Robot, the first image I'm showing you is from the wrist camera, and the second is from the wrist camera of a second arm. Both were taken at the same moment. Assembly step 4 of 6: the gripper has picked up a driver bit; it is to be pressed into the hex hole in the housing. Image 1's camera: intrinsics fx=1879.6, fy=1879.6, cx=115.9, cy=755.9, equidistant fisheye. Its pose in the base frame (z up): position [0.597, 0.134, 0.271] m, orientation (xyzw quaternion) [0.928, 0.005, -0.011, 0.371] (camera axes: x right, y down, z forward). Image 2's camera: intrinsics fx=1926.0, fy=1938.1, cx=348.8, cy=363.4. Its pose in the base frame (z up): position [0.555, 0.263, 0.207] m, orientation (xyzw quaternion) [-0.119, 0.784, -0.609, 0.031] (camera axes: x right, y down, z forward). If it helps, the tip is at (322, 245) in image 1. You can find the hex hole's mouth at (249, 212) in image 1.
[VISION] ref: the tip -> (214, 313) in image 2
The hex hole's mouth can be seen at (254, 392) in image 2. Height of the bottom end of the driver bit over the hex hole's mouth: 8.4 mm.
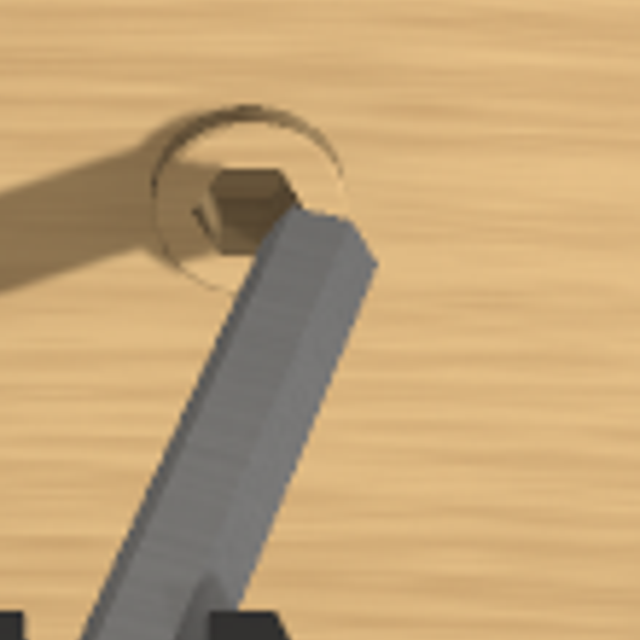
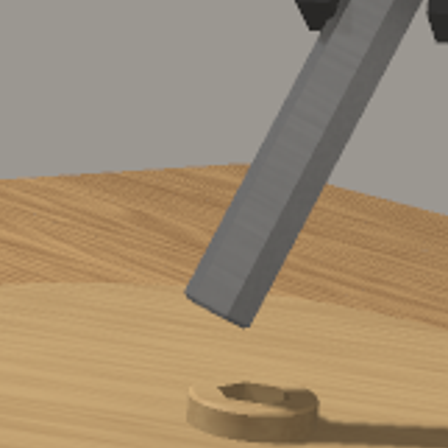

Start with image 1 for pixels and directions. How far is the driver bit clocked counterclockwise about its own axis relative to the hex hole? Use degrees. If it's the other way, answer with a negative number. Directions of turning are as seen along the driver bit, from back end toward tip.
0
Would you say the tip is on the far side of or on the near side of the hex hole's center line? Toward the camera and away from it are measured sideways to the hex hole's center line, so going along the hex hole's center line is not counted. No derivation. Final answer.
Near side
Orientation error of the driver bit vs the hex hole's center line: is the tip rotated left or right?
Right
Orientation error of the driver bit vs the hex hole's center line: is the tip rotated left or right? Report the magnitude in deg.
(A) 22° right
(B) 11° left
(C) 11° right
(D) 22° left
A
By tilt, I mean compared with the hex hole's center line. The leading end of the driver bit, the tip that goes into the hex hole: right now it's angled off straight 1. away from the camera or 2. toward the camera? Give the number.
2
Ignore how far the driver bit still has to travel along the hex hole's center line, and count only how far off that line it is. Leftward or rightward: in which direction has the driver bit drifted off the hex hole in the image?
Rightward
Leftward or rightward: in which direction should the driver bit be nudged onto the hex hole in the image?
Leftward
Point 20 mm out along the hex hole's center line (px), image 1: (261, 358)
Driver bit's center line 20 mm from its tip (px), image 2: (305, 142)
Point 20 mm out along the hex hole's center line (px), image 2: (270, 205)
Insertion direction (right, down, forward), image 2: [-0.10, 0.96, 0.26]
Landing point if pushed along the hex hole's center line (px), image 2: (208, 391)
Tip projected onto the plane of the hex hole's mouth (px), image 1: (314, 190)
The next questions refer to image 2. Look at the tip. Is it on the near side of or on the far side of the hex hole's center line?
Near side
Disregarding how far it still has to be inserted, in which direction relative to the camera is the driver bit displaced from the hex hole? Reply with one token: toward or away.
toward
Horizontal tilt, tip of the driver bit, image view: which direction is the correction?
Right
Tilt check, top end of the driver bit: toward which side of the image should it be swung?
Left
